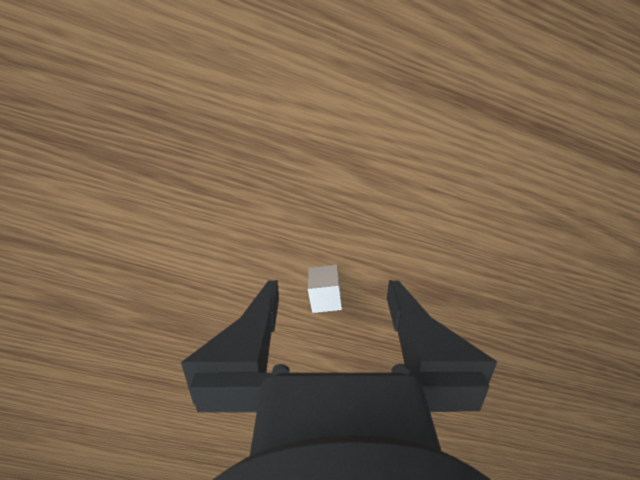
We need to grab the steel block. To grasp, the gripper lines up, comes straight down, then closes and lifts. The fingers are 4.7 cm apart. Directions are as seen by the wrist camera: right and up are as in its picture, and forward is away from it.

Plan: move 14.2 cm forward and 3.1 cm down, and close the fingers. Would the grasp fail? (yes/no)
yes
